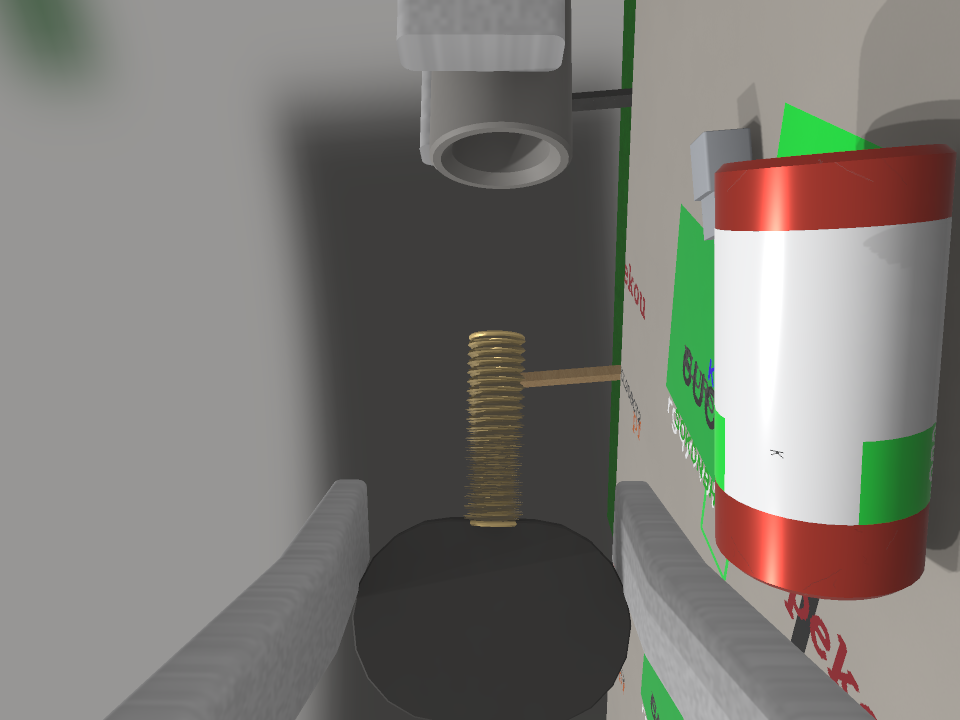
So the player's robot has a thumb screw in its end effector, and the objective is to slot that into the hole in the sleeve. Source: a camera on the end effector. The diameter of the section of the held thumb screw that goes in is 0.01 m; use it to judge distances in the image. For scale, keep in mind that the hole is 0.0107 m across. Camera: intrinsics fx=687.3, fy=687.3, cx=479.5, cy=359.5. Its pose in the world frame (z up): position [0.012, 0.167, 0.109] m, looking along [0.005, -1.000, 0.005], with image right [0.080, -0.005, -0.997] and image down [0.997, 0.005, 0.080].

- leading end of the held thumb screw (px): (496, 335)
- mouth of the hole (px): (500, 161)
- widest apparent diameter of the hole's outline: 98 px
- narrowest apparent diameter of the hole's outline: 44 px
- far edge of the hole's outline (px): (500, 181)
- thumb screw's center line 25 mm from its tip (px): (493, 484)
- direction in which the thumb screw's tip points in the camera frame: [0.02, -0.99, 0.16]
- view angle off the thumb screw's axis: 79 degrees
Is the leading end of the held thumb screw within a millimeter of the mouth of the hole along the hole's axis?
no
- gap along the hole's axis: 10.1 mm
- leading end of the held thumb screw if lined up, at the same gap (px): (499, 250)
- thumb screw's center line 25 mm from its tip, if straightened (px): (495, 484)
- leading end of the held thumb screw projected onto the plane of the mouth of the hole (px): (497, 278)
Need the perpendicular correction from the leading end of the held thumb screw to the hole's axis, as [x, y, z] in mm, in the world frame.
[-7.7, 44.6, 0.0]
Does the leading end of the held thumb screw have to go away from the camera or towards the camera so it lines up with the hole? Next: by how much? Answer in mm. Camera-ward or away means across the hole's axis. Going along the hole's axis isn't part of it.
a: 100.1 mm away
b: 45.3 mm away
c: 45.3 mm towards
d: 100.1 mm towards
c
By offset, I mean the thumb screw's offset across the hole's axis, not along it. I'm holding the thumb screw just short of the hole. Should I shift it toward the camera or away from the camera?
I should shift it toward the camera.
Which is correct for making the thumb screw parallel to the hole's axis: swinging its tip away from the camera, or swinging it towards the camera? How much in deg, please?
0 degrees
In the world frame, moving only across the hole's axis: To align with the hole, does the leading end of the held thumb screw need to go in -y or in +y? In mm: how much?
44.6 mm +y
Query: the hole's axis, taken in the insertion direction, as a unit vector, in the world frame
[-0.98, -0.17, -0.09]
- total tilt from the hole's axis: 1 degree
